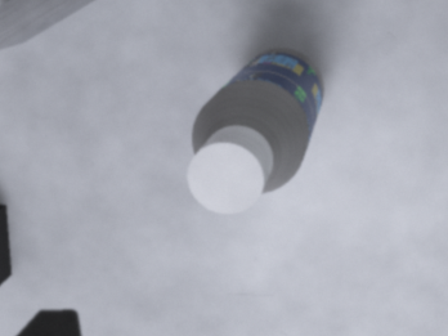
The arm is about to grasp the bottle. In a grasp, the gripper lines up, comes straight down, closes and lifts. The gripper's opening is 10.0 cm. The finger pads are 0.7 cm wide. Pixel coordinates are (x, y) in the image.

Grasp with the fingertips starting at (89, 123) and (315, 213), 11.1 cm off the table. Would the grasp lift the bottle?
No.
